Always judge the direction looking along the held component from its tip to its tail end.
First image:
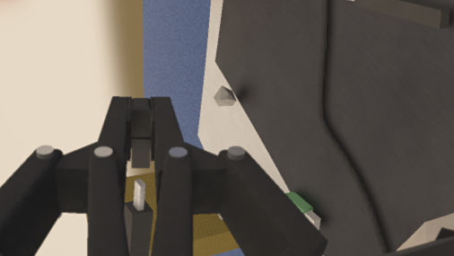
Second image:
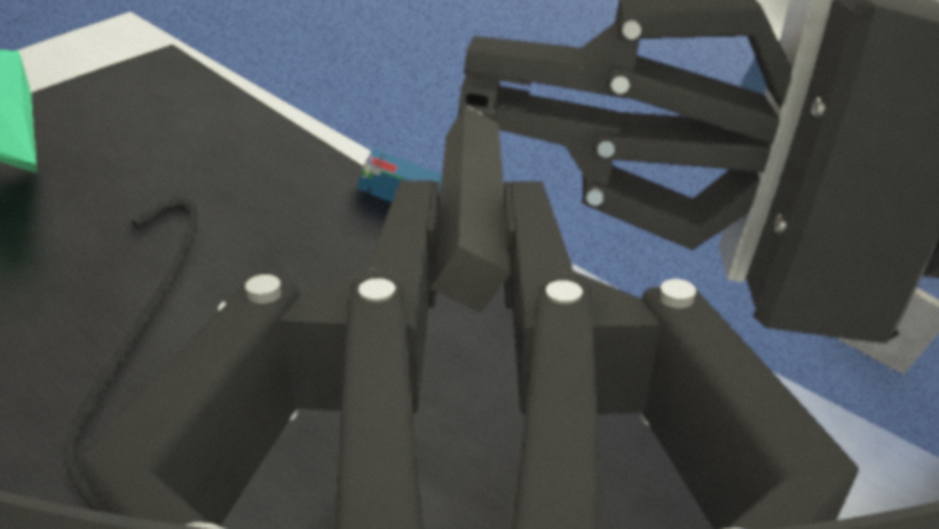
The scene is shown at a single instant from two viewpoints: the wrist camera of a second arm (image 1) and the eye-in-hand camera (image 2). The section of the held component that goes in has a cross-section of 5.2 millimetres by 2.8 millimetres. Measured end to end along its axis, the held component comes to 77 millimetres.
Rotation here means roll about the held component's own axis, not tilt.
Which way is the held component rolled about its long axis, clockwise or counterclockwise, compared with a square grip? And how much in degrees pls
counterclockwise, 30 degrees

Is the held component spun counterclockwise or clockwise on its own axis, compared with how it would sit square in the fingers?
counterclockwise
